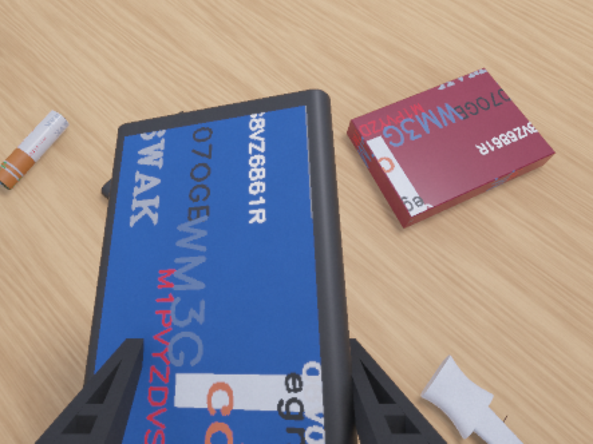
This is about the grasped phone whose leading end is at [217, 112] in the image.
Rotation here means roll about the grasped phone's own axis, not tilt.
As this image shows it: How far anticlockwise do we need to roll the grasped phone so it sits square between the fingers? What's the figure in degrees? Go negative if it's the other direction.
-24.6
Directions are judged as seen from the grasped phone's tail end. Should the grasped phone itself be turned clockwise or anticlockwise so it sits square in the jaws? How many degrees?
24.6° clockwise
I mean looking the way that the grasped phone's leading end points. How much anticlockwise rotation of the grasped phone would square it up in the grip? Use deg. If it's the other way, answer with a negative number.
-24.6
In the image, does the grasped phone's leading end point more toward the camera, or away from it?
away
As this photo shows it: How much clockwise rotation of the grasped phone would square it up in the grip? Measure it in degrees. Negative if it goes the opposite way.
+24.6
